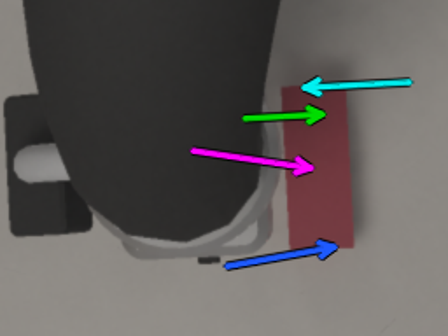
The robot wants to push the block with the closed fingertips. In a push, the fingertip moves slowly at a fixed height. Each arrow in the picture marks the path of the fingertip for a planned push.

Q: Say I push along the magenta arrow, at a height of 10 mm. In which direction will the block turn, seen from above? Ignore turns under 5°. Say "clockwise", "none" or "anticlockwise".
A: none

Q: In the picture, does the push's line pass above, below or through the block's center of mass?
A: Through it

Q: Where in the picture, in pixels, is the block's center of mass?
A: (317, 167)

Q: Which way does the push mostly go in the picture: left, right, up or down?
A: right
